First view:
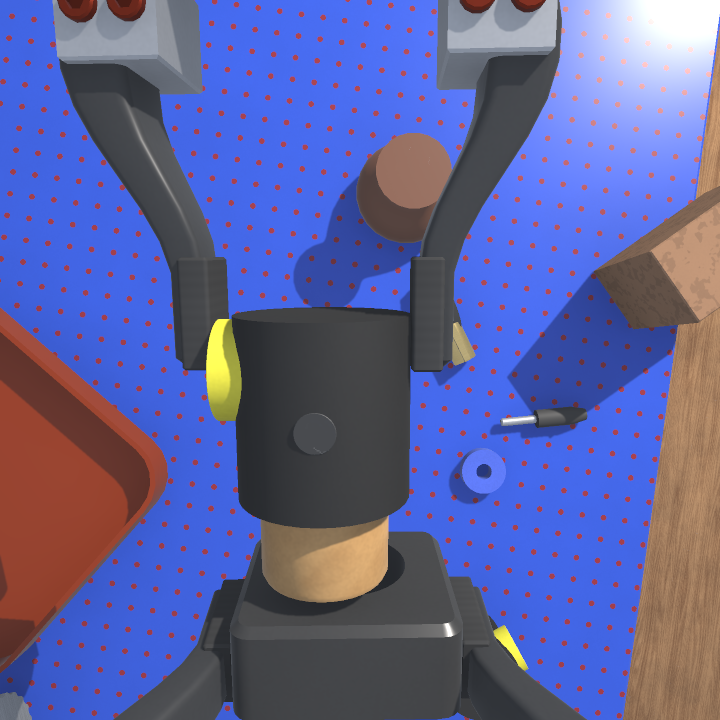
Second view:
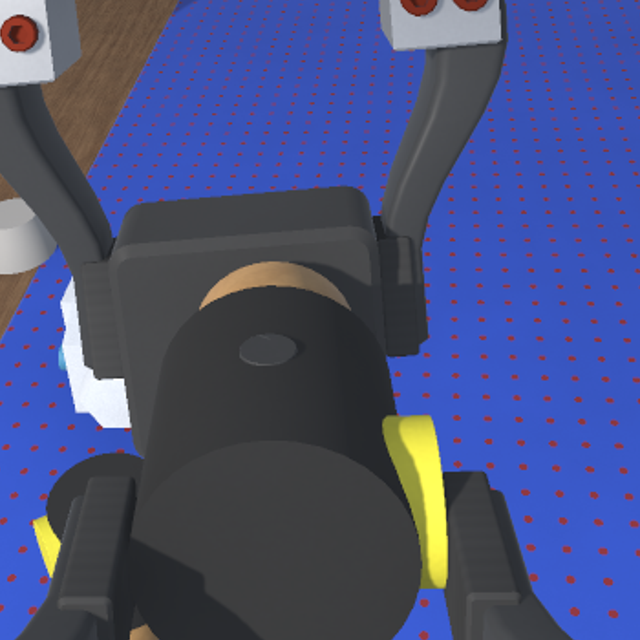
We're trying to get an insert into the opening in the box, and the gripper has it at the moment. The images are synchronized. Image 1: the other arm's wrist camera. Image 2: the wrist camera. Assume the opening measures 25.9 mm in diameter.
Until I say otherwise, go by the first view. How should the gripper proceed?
Move the insert 5 mm right and 10 mm to the far side. Then slide it straight in.
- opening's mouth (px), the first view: x=346, y=563
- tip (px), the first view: x=325, y=569
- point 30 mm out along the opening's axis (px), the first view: x=345, y=433
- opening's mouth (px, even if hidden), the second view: x=254, y=373
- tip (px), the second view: x=274, y=330
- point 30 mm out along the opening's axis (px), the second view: x=250, y=490
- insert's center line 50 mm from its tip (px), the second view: x=274, y=553
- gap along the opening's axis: 4 mm
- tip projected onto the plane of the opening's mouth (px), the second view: x=274, y=317
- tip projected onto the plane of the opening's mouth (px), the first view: x=325, y=588
